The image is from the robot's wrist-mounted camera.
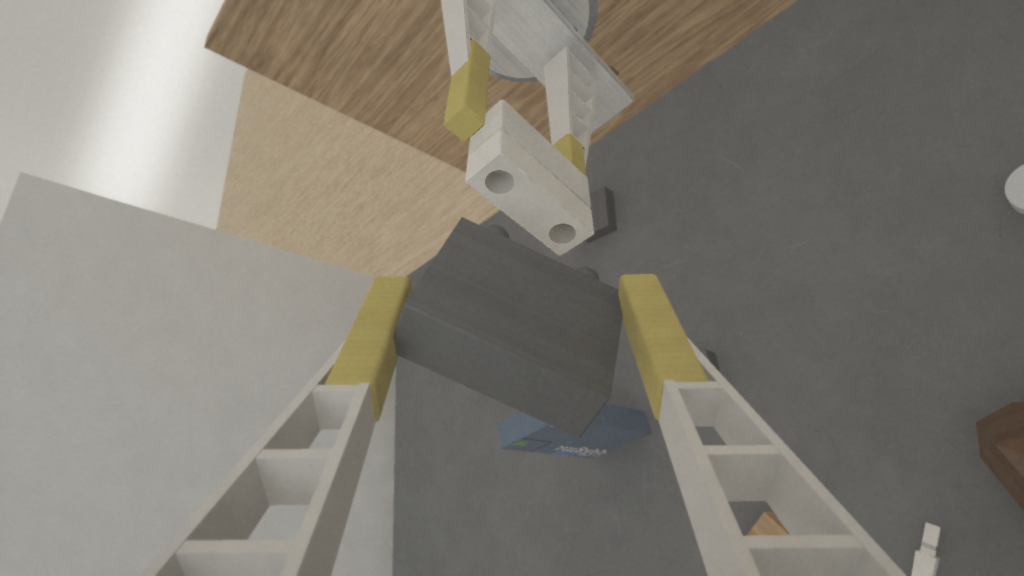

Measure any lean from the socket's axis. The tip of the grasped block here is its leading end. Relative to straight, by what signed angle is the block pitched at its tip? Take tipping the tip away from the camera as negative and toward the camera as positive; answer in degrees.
-13°

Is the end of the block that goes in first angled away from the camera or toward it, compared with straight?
away

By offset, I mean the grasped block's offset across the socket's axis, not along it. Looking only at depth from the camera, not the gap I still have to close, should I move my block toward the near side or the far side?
Toward the near side.

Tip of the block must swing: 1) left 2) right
1

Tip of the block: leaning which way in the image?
Right

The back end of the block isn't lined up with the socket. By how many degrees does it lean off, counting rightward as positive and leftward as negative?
-13°

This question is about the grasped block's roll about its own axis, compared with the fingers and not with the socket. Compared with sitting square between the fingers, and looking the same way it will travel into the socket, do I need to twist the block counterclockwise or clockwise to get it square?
counterclockwise

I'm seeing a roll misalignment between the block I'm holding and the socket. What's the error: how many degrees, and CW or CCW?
26° CCW

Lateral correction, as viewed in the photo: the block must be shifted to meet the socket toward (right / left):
Left

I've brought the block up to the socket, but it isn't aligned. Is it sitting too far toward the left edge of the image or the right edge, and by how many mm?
The right edge, 1.9 mm

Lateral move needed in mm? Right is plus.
-1.9 mm
